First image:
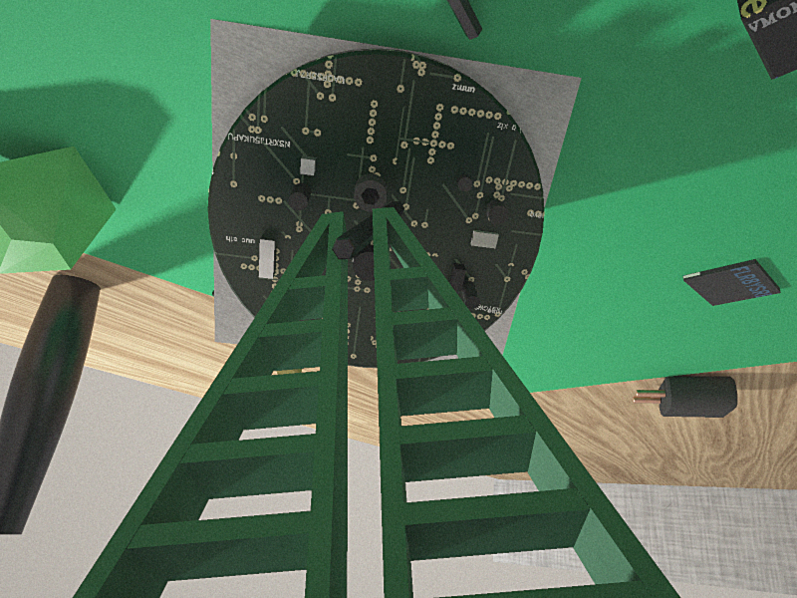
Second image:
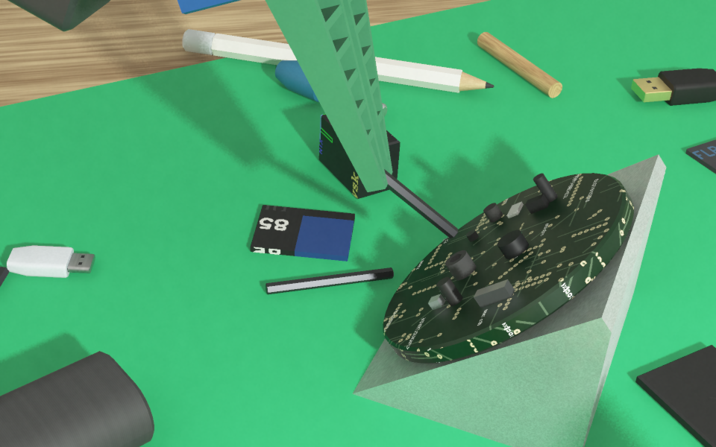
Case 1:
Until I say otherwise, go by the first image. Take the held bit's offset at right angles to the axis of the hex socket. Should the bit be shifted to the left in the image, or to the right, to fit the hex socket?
It should be shifted to the left.
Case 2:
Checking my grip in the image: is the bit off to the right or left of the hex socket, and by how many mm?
Right, 5.7 mm
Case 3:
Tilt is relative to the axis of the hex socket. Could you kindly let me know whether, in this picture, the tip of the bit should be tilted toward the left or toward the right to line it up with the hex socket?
The tip should be tilted toward the left.
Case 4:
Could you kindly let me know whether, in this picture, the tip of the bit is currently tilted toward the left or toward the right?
The tip is tilted toward the right.
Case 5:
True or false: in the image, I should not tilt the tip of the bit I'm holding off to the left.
False
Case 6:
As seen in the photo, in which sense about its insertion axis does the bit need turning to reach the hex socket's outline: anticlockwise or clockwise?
clockwise
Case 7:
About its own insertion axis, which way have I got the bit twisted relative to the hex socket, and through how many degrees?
Counterclockwise, through 13 degrees.
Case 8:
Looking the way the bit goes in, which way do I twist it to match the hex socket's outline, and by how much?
Clockwise, 13°
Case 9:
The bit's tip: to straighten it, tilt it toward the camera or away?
Toward, by 11°.
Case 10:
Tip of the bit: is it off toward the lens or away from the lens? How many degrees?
Away from the lens, 11°
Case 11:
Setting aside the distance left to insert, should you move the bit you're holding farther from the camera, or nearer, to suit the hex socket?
Nearer
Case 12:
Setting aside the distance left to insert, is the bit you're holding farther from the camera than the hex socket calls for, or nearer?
Farther
